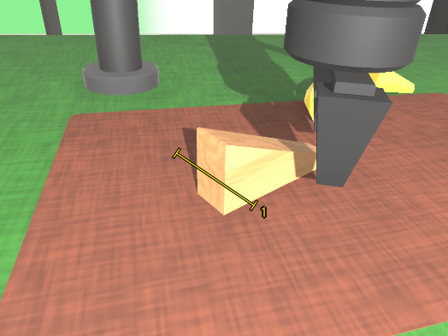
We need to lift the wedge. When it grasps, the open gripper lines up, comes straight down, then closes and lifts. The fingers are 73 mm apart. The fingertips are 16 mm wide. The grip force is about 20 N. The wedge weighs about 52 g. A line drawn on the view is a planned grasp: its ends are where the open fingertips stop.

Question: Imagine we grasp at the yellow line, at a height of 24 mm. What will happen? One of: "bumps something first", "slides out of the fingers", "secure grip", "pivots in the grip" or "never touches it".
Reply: secure grip
